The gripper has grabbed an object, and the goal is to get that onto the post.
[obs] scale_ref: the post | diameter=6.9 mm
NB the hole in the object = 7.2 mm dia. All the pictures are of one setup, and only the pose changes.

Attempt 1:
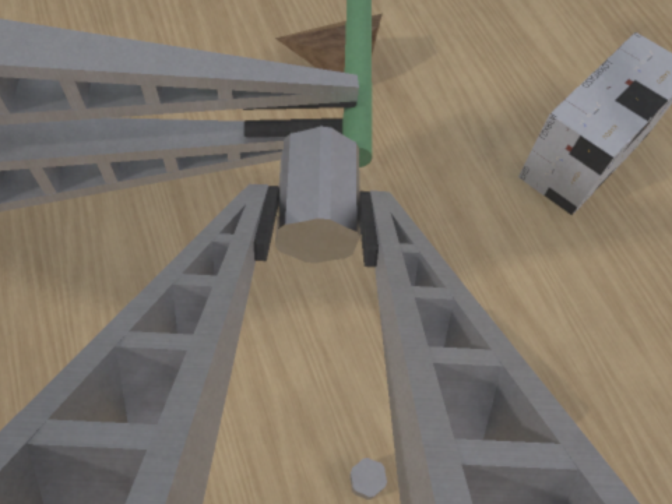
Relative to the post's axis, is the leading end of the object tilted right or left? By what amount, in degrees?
1° left
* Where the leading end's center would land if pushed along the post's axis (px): (319, 143)
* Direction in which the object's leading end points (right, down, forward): [0.01, -0.89, 0.46]

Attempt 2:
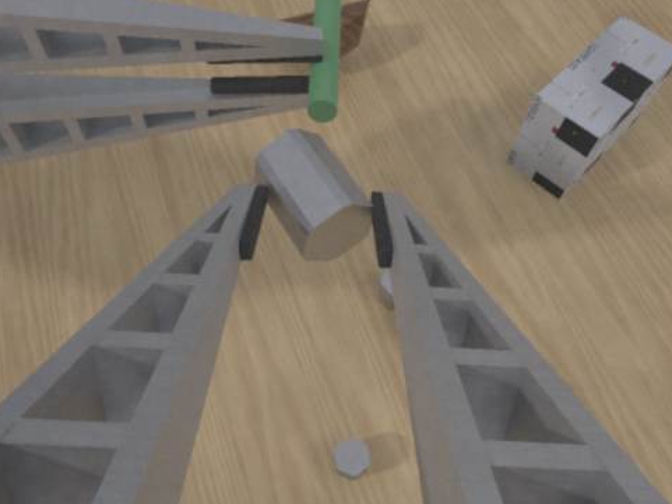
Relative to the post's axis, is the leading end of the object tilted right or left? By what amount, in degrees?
32° left
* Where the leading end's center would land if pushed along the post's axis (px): (291, 115)
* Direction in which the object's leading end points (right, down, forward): [-0.50, -0.76, 0.43]

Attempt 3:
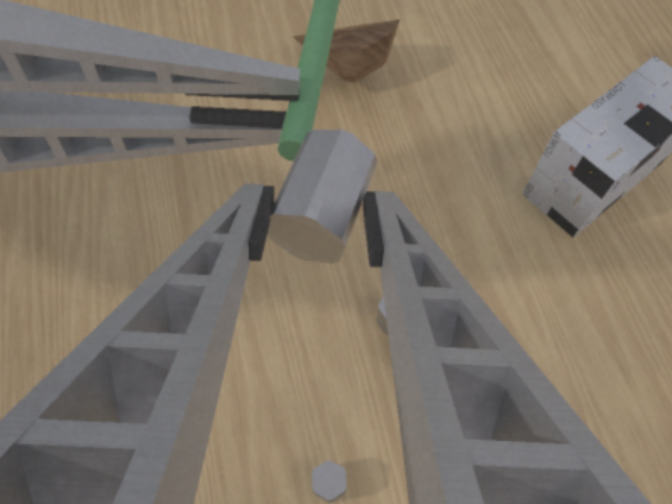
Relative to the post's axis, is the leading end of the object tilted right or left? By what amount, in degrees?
10° right
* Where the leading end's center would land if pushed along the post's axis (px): (341, 145)
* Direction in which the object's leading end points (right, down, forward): [0.32, -0.84, 0.44]

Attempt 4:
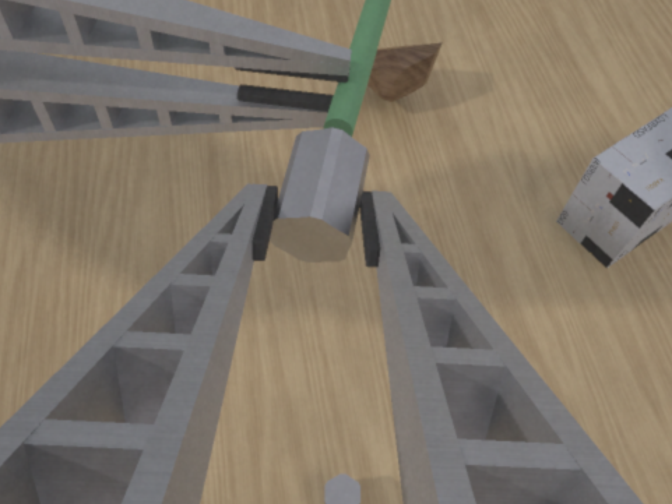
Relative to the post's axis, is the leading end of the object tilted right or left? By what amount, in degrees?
3° left
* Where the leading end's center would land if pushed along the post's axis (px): (338, 130)
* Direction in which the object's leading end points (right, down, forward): [0.19, -0.87, 0.46]

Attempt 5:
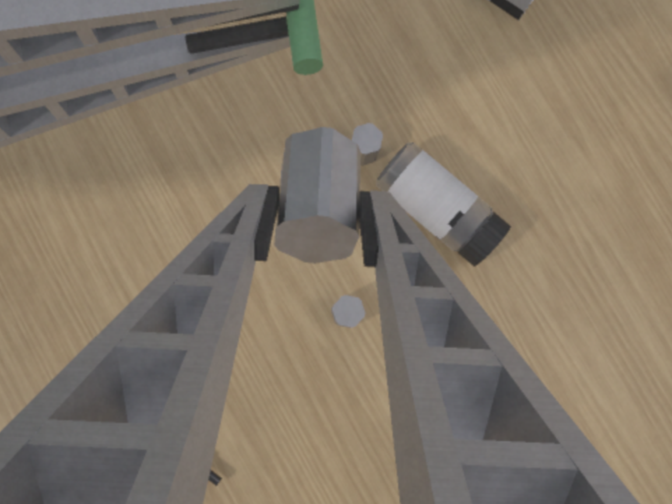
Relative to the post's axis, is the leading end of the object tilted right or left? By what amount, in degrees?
8° right
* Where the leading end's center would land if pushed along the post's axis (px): (308, 64)
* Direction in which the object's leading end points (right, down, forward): [0.04, -0.87, 0.49]

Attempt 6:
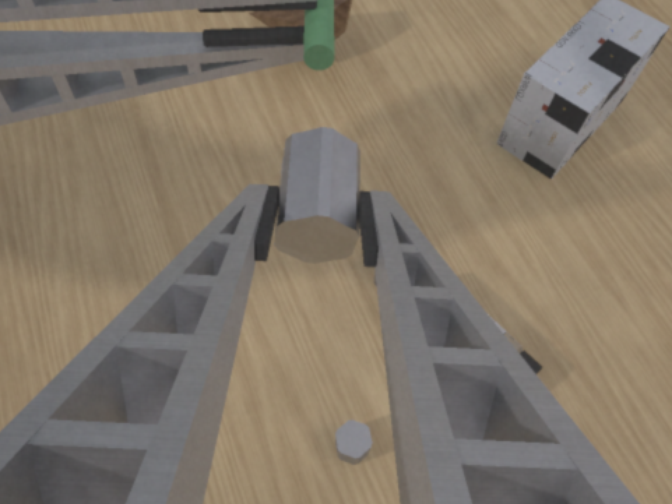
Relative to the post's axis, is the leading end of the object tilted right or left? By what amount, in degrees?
2° right
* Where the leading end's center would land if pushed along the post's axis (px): (321, 92)
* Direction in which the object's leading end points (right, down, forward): [0.04, -0.87, 0.49]
